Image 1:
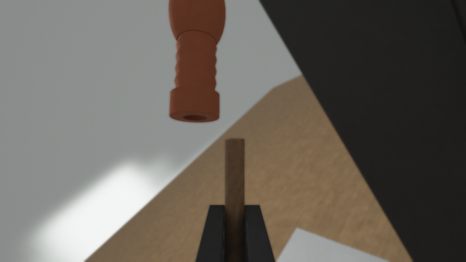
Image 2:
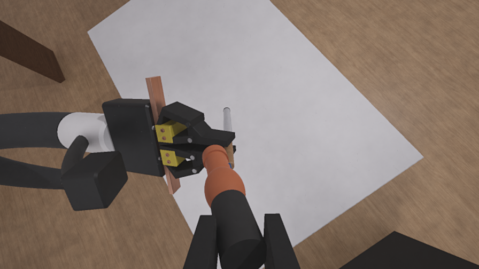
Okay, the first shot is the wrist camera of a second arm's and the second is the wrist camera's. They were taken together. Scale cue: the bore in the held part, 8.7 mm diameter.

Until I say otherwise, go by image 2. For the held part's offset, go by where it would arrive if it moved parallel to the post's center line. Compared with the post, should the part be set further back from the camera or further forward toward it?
Further back
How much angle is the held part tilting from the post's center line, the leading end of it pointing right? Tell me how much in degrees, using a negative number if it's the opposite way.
-10
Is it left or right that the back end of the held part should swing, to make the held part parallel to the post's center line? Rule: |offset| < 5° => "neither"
Left
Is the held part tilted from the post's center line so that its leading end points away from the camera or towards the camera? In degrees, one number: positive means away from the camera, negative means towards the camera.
1
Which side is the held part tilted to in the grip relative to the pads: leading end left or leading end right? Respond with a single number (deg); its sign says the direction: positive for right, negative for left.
-13
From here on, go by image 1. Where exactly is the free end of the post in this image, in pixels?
(234, 138)
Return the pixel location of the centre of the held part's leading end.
(194, 117)
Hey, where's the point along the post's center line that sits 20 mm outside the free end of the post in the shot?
(234, 88)
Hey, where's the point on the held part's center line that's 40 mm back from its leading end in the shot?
(197, 17)
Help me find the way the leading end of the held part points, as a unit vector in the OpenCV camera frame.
[0.00, 0.99, -0.16]
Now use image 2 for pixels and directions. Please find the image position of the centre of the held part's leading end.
(214, 155)
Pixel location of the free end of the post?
(229, 166)
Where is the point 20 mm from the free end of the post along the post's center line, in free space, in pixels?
(230, 181)
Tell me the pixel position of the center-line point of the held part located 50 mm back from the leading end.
(227, 199)
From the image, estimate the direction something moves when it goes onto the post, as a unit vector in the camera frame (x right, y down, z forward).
[-0.07, -0.37, 0.93]
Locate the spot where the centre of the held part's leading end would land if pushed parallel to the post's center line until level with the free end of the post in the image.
(214, 151)
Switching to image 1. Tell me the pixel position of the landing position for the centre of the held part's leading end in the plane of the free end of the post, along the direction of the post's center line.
(194, 139)
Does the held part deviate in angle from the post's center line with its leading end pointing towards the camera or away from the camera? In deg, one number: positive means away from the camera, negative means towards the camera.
-10
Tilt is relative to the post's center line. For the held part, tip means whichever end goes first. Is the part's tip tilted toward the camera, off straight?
Yes.
